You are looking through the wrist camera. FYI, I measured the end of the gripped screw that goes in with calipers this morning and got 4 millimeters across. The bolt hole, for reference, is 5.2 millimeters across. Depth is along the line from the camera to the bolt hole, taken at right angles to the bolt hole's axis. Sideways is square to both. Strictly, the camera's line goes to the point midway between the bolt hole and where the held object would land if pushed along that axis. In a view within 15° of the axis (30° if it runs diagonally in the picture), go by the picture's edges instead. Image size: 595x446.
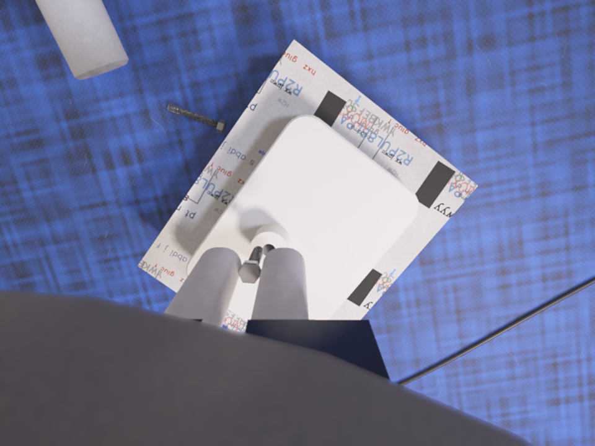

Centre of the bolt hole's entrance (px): [268, 250]
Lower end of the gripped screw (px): [258, 250]
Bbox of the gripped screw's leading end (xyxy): [253, 245, 263, 256]
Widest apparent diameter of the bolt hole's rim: 14 px
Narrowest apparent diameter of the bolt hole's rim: 13 px
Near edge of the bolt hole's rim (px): [271, 244]
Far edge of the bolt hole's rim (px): [266, 256]
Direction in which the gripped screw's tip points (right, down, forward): [0.00, -0.15, 0.99]
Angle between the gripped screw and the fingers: 5°
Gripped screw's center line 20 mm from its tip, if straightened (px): [249, 270]
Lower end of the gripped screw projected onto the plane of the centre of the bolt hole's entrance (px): [260, 245]
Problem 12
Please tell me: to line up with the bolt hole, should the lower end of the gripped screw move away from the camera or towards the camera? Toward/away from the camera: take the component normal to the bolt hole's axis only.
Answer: Away
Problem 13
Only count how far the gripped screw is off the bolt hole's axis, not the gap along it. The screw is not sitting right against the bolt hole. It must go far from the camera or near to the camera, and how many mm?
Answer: Far from the camera, by 0.8 mm.
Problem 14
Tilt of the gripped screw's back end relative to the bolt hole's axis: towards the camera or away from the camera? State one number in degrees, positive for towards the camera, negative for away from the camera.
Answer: 6
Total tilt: 6°
